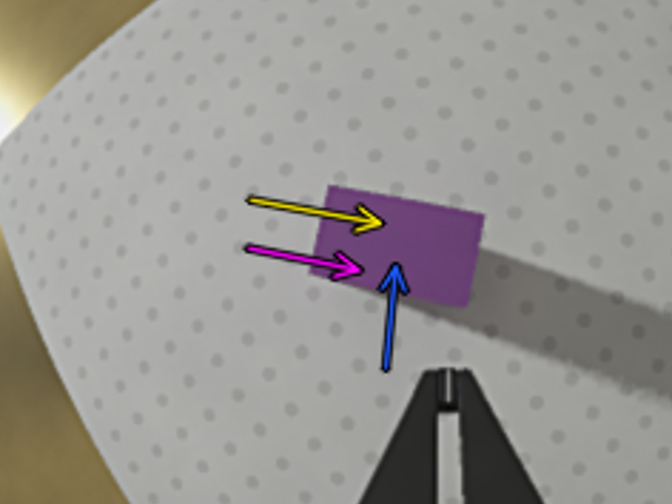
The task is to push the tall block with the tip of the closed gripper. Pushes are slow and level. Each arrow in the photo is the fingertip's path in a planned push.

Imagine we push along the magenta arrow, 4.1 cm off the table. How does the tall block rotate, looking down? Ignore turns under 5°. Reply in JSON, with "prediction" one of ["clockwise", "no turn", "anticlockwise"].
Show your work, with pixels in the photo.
The push goes from [248, 248] to [358, 270].
In the photo, it goes mostly right.
The center of mass is at [404, 256].
The push's line passes below the center of mass.
Pushing right, below the center of mass, turns it counterclockwise.
Answer: {"prediction": "anticlockwise"}
